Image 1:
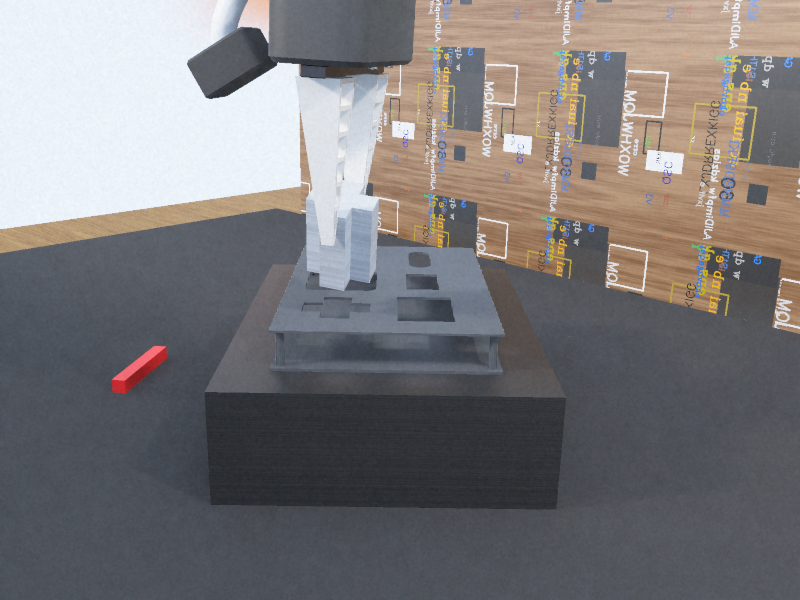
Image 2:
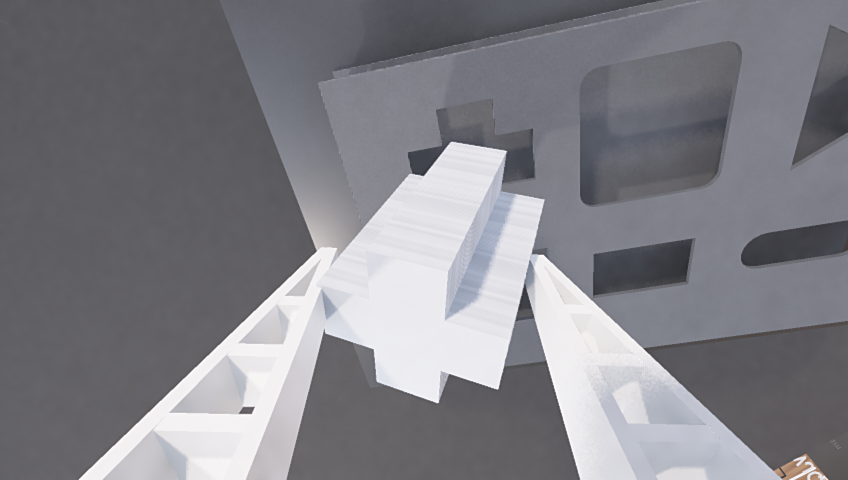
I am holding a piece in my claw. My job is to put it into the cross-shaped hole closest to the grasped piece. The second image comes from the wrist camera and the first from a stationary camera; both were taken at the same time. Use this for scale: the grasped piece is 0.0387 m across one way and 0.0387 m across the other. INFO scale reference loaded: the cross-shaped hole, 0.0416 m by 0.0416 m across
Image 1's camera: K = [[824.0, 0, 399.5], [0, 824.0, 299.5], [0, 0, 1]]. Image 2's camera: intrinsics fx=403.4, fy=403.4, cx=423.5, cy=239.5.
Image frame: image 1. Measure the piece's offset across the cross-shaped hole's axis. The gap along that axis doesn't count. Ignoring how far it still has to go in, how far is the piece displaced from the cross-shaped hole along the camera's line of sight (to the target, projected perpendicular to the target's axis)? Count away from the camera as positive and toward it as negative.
-3.5 mm
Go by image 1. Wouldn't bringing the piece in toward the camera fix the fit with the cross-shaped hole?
No
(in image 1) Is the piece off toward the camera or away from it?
toward
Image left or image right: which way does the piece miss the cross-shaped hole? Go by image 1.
Image right
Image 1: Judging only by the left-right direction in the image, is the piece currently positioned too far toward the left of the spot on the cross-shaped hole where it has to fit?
No
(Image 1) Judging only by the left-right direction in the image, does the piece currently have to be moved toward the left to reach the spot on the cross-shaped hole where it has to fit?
Yes
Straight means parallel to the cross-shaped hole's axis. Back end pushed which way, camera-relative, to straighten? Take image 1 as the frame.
Away from the camera.
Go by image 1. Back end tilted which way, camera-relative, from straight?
Toward the camera.
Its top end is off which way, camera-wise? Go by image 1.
Toward the camera.
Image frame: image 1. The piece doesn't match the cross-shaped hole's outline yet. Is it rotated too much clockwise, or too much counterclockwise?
It's rotated too much clockwise.
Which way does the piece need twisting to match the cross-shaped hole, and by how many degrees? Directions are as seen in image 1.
Counterclockwise, 13.5°
